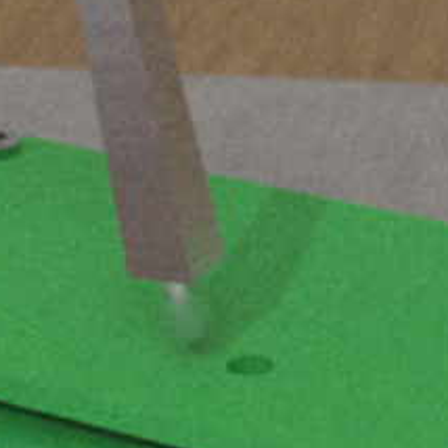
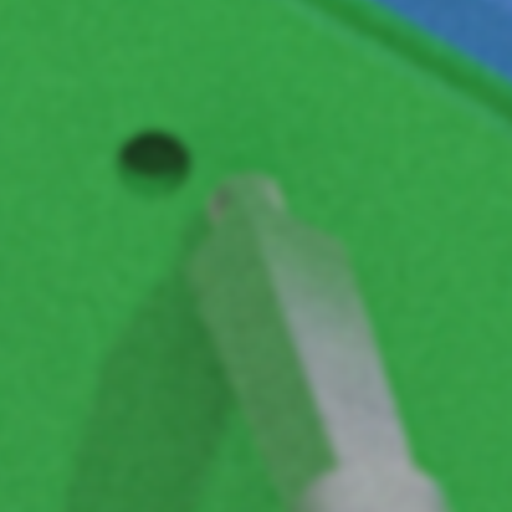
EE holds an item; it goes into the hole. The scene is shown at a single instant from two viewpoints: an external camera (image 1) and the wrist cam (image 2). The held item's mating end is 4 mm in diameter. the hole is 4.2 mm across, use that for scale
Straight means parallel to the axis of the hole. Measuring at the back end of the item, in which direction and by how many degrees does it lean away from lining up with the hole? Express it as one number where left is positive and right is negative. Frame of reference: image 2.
-8°
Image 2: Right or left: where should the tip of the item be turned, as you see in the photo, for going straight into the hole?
right
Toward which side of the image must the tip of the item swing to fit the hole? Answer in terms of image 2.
Right
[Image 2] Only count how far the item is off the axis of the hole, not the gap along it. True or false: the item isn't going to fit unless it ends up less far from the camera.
True
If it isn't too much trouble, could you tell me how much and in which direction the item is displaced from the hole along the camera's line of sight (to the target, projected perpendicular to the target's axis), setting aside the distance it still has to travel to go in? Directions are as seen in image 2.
0.9 mm away from the camera
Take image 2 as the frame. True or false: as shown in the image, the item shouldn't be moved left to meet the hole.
False
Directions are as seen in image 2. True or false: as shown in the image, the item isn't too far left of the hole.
True
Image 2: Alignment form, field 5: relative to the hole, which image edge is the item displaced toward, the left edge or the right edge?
Right edge
